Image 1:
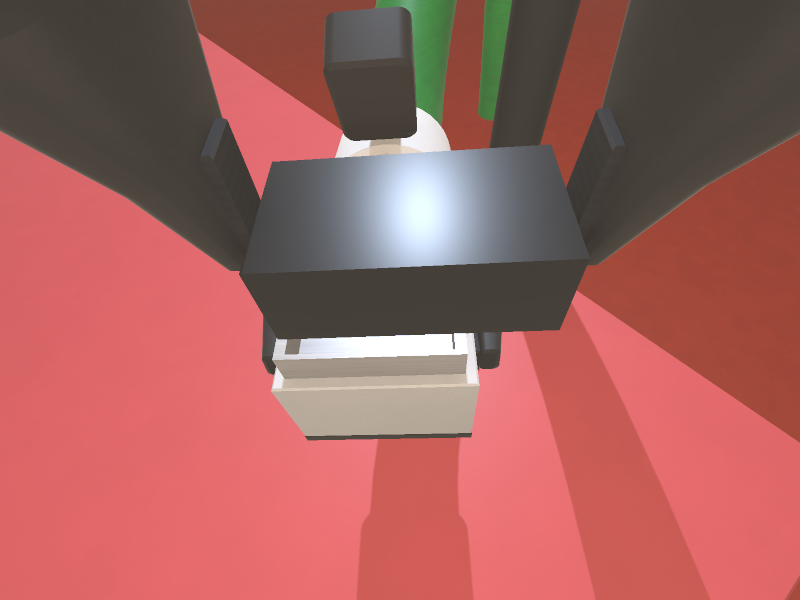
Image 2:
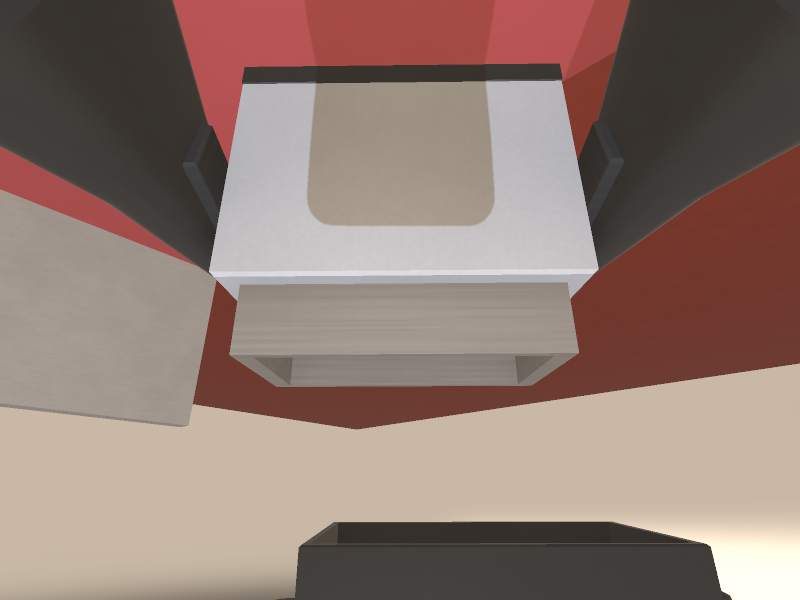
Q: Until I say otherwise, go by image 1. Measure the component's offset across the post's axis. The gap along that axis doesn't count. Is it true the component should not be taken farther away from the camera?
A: No

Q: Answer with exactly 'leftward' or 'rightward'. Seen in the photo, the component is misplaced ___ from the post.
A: rightward
